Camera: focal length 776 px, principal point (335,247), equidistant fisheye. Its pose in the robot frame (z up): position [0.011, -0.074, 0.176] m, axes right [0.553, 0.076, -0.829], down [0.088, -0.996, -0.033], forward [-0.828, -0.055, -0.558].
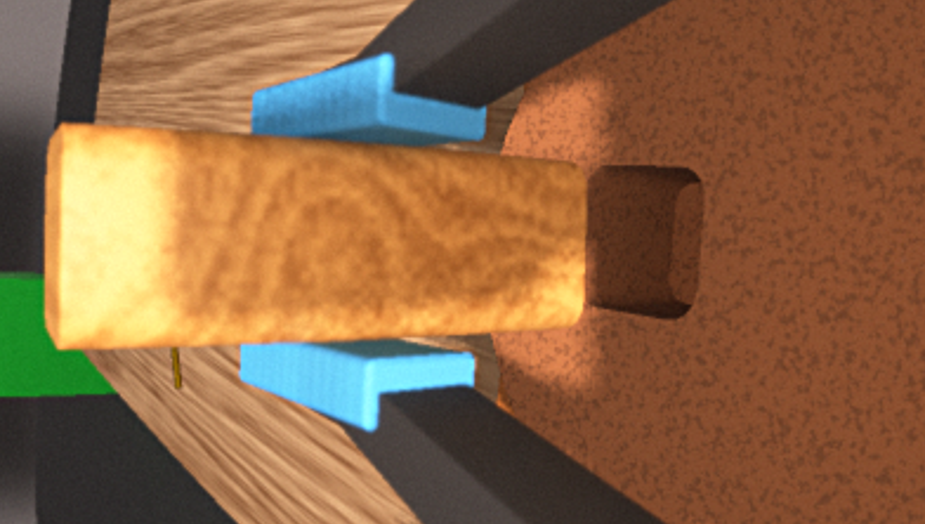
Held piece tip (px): (531,243)
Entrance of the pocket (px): (637,239)
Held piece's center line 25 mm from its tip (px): (375,240)
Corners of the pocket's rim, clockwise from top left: (586,164), (706,167), (692,324), (574,303)
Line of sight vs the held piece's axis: 50°
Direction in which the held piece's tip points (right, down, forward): [0.90, 0.01, 0.43]
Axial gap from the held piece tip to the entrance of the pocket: 26.5 mm
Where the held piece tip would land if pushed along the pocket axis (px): (635,249)

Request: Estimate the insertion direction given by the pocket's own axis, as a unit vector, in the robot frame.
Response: [0.00, 0.00, -1.00]

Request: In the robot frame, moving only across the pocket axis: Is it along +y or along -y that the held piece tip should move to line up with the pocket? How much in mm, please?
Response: 1.6 mm +y

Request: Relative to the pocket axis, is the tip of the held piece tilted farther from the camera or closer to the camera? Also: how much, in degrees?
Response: 8° closer

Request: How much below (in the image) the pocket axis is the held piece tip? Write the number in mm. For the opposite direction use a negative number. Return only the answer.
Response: 1.6

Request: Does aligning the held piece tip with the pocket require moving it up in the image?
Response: Yes

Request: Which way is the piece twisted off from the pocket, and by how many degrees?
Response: Counterclockwise, 3°

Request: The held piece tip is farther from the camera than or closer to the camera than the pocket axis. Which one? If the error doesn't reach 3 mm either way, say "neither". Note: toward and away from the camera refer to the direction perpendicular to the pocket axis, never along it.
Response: neither

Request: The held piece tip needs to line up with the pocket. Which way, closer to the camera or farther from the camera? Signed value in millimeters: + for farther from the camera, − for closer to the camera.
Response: -0.3

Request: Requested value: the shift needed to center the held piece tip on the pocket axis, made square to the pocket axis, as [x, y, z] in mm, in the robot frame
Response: [0.2, 1.6, 0.0]

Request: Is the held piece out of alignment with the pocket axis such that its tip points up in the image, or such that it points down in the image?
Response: Up
